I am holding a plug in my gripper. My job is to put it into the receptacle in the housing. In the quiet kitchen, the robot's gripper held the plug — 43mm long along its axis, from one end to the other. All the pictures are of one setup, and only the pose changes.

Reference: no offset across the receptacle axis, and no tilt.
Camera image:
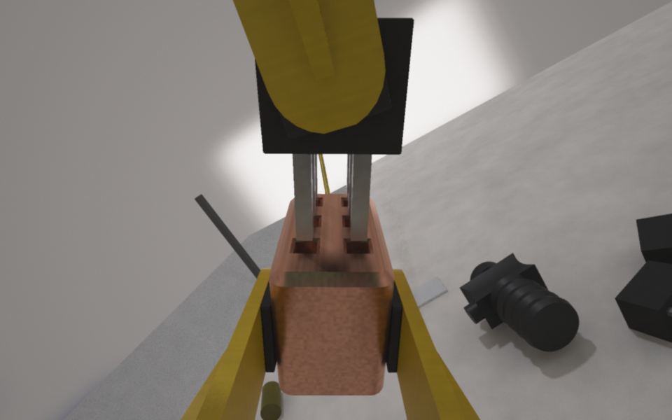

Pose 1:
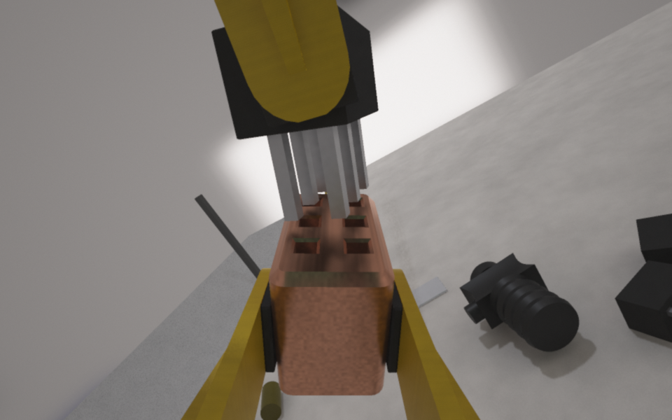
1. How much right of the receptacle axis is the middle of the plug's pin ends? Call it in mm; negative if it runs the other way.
-0.1
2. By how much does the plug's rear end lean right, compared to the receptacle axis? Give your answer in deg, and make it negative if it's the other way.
-9
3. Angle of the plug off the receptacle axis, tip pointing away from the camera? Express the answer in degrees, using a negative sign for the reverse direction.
-8
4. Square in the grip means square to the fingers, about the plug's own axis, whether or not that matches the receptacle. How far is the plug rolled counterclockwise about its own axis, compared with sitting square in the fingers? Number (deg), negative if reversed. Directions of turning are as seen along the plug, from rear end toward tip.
-14
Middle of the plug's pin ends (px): (331, 201)
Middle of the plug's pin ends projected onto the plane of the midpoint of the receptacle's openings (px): (331, 211)

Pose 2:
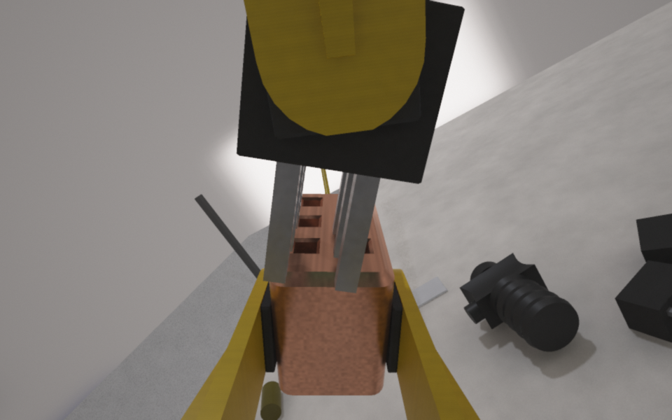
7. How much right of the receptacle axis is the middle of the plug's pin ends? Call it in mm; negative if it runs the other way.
-4.3
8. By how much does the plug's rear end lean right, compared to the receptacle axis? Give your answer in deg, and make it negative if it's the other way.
9
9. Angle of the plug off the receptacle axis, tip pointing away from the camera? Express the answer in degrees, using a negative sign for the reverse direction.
-7
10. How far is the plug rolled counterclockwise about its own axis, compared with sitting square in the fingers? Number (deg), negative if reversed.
0
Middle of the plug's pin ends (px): (313, 250)
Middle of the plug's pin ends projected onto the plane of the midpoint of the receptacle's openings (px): (313, 263)

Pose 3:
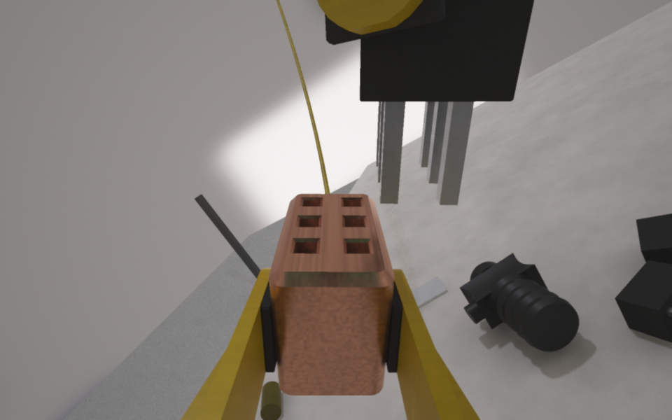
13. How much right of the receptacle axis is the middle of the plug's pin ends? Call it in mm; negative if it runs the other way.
18.9
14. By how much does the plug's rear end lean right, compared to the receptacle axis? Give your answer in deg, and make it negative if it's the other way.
-1
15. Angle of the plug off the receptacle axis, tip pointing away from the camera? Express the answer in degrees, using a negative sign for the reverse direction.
0
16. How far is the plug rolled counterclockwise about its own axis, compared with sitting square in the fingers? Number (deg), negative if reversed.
27
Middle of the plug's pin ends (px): (410, 180)
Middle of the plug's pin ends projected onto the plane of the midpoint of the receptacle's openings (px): (405, 223)

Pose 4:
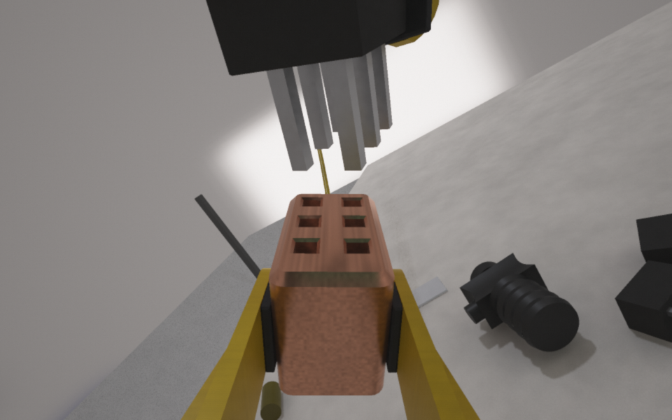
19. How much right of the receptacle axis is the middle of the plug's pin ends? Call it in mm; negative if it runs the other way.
3.6
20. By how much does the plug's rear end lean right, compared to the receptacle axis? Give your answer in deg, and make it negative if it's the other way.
-10
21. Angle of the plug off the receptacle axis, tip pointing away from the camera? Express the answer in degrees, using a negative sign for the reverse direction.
5
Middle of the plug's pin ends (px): (347, 145)
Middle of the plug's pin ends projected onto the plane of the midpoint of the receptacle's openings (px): (345, 219)

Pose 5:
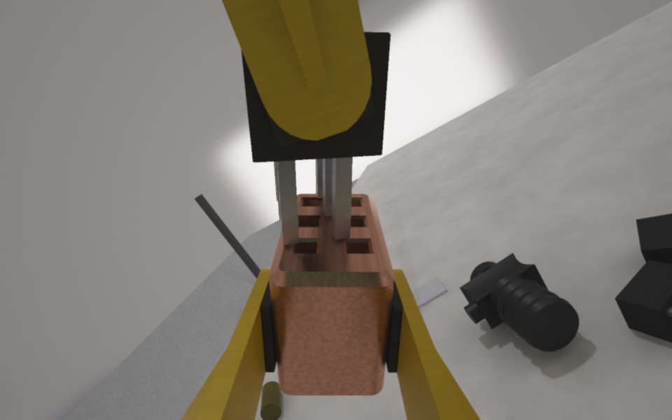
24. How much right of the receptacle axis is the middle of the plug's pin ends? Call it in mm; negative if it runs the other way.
-6.1
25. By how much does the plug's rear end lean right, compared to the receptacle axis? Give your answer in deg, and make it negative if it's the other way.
0
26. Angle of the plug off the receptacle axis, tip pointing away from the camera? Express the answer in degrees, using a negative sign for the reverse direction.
0
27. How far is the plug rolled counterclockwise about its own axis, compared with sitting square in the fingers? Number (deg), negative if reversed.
0
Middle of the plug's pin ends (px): (308, 214)
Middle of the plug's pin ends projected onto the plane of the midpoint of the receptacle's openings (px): (308, 216)

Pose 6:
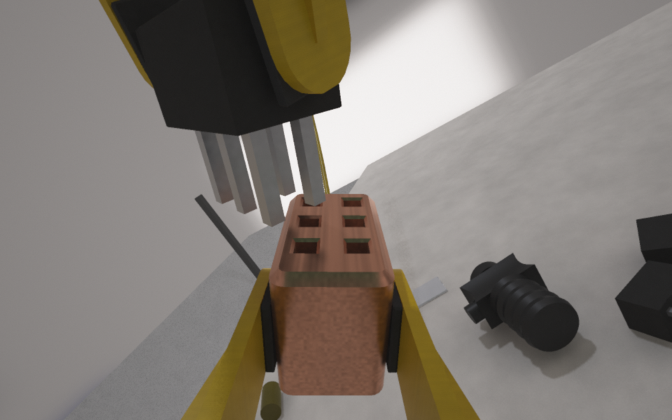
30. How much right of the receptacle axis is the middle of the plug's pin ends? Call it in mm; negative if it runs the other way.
-16.2
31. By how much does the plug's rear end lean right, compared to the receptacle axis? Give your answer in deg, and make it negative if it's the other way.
-8
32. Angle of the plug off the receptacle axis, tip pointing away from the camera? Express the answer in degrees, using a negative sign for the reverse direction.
-2
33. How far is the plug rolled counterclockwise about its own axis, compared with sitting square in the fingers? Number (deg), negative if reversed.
-9
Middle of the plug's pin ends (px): (267, 201)
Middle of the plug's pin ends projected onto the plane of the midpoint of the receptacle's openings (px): (269, 219)

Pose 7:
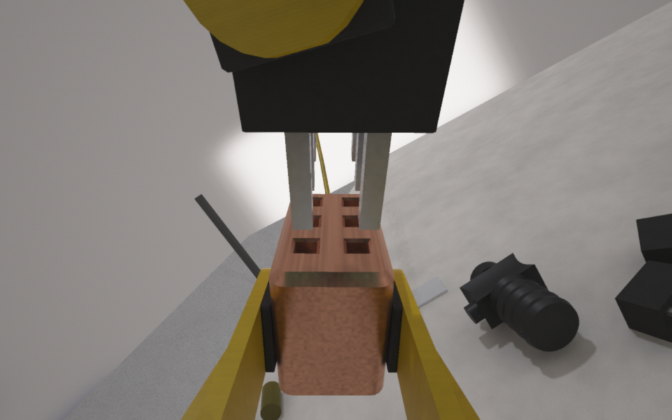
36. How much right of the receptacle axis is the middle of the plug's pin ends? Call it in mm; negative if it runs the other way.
0.6
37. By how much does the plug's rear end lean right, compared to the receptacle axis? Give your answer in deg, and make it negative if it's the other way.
0
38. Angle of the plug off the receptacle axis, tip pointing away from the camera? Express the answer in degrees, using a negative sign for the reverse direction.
13
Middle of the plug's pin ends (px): (334, 186)
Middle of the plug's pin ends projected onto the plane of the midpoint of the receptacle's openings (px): (334, 244)
